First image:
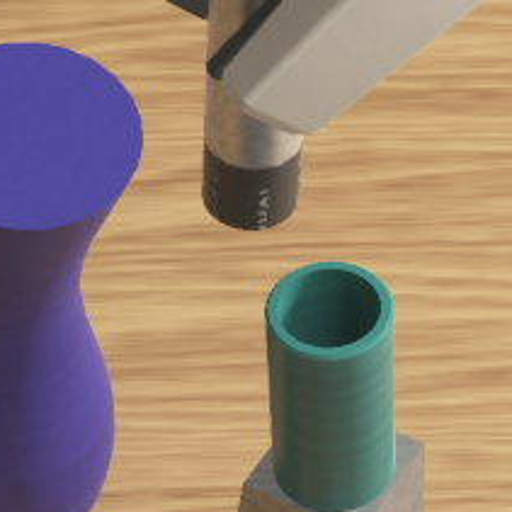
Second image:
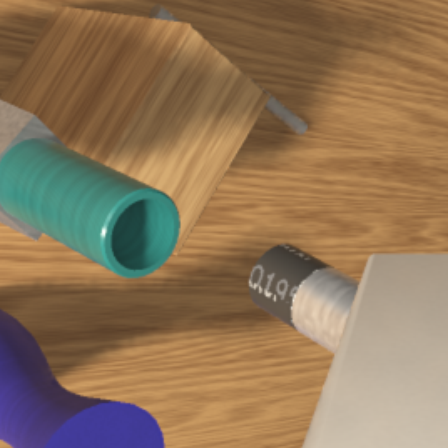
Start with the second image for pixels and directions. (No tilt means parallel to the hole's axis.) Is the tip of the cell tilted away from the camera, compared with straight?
Yes
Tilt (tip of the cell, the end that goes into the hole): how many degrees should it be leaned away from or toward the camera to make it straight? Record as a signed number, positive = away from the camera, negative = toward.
-3°
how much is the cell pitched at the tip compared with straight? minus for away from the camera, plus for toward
-3°
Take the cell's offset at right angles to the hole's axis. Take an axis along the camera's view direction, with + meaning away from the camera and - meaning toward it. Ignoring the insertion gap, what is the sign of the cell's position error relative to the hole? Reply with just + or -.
+
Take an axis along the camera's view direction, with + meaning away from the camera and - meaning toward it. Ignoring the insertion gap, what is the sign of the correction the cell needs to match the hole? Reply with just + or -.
-
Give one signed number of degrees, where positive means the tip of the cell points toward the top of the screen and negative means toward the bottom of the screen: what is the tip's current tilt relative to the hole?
3
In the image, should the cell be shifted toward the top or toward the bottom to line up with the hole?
Toward the bottom
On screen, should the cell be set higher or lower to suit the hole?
lower
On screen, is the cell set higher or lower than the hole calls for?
higher
